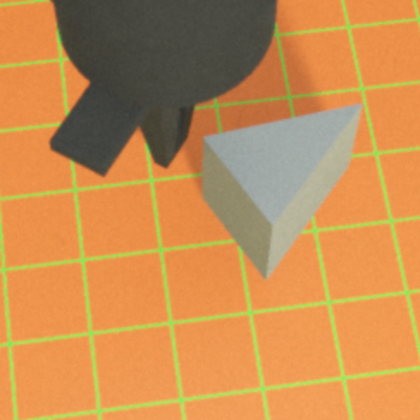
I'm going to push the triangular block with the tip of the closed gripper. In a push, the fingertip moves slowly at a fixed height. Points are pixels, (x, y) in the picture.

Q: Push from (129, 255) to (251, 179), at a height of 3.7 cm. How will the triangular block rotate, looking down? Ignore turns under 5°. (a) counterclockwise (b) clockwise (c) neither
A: c
